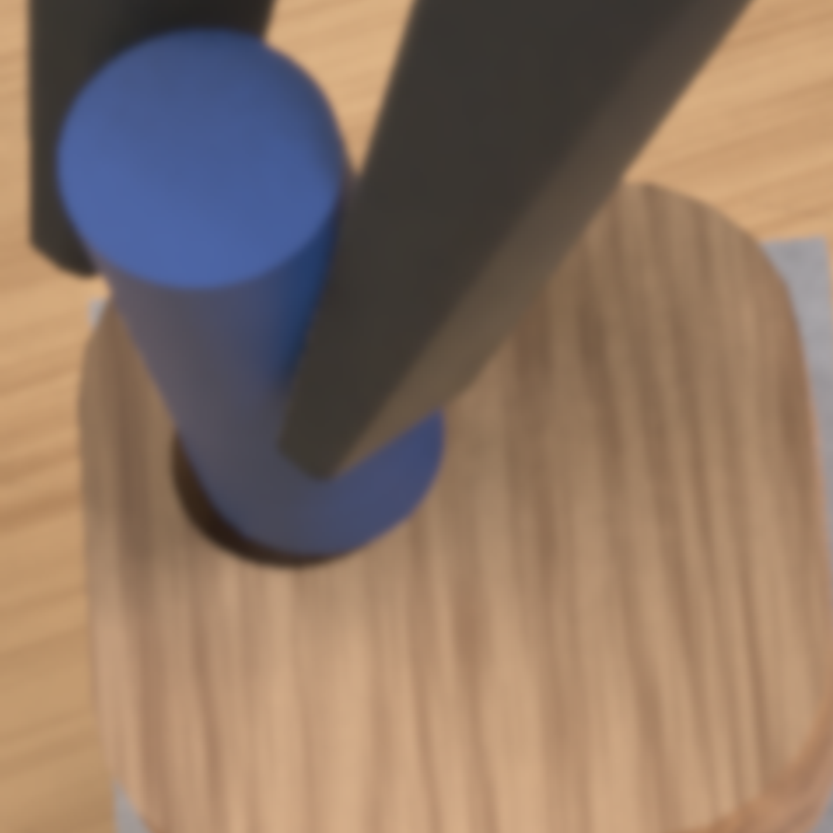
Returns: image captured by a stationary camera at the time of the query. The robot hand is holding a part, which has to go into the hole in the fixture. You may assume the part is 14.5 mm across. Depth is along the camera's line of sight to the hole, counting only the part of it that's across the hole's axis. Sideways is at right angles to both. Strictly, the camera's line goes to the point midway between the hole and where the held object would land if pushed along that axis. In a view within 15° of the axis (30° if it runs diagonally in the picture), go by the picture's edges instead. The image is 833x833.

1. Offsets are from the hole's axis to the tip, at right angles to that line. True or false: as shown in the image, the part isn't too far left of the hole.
True
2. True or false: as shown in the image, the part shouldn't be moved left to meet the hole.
False
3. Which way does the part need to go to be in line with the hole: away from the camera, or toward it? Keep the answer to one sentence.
It needs to go away from the camera.
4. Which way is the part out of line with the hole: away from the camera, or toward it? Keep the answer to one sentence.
It is out of line toward the camera.
